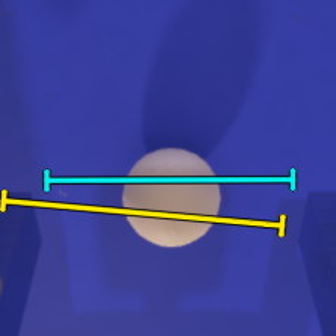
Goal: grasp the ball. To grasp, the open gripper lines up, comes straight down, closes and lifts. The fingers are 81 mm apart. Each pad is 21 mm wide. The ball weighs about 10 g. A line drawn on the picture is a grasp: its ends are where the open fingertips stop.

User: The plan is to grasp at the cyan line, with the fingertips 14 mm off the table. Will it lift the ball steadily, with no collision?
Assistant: Yes
